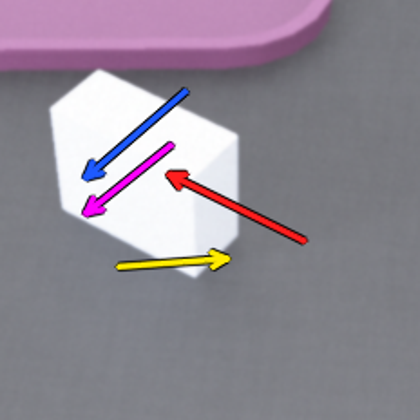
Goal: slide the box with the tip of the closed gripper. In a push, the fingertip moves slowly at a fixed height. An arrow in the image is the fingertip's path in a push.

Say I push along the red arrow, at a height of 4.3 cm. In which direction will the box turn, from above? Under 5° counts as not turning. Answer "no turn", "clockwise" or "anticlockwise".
clockwise
